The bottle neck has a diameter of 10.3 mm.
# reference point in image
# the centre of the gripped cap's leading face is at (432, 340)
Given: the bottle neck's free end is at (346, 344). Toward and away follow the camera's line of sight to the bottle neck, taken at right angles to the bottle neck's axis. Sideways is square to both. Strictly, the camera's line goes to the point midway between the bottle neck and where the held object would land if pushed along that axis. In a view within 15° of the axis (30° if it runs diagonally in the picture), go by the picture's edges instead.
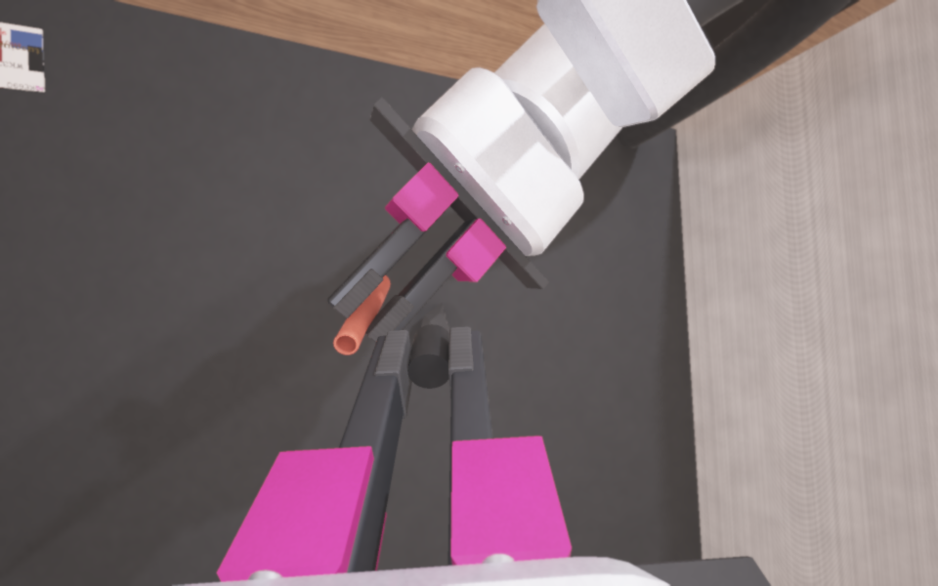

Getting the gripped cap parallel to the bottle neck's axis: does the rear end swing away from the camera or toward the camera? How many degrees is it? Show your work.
Leading end at (432, 340)
20 mm back along its center line: (429, 371)
If it were straight, that would be at (430, 368)
The difference has a component of 3.6 px away from the camera
At about 2.41 px/mm, that's 3.6 / 2.41 = 1.5 mm
Its rear end leans asin(1.5 / 20) = 4° that way, so its leading end points toward the camera
Answer: Toward, 4 degrees
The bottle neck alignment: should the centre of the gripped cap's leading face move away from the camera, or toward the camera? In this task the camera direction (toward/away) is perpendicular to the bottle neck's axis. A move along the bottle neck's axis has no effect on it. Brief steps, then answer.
Leading end at (432, 340), bottle neck at (346, 344)
Gap along the axis ≈ 8.2 mm
Pushed straight on, it lands at (433, 330)
Its miss has a component of 36.9 px toward the camera
Scale that way ≈ 2.05 px/mm
Offset = 36.9 / 2.05 = 18.0 mm
Answer: Away
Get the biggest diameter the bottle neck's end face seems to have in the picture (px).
25 px
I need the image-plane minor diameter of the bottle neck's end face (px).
21 px
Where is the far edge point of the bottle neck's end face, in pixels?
(343, 354)
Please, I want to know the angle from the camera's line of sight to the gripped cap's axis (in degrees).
34 degrees
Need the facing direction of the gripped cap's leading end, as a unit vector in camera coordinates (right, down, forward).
[-0.05, -0.44, 0.90]
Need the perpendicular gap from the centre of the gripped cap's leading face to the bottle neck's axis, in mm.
37.9 mm
